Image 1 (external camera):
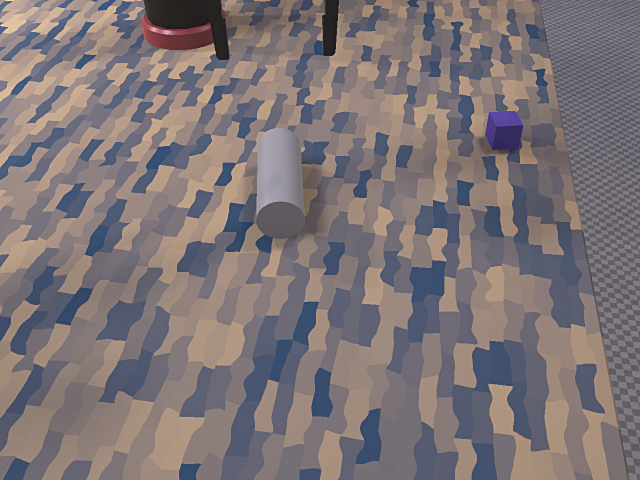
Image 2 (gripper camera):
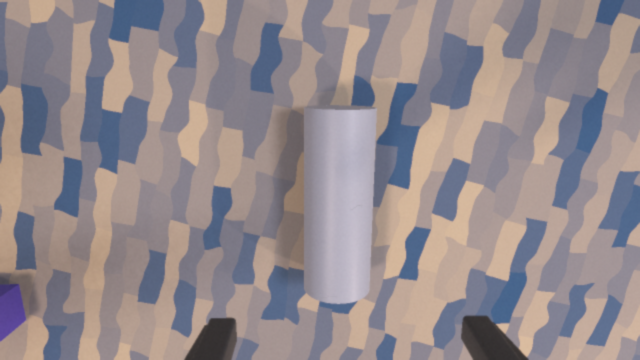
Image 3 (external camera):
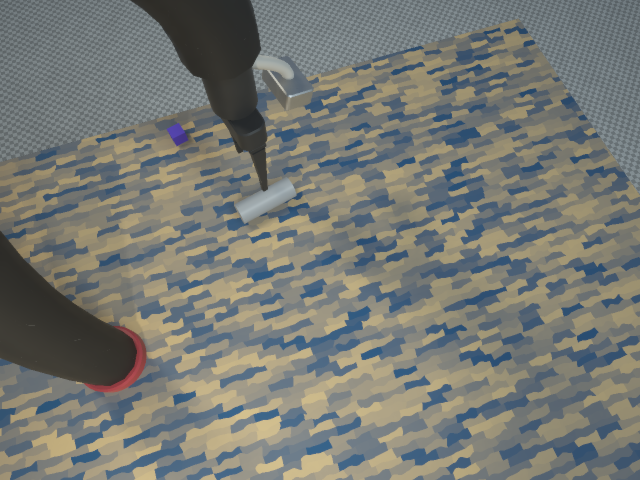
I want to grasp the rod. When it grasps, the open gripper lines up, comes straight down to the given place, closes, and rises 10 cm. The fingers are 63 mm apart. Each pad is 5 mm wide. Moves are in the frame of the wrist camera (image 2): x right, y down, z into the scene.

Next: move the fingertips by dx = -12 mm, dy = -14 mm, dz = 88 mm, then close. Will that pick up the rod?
No

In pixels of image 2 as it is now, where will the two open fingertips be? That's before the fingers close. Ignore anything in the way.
(248, 236) and (377, 235)
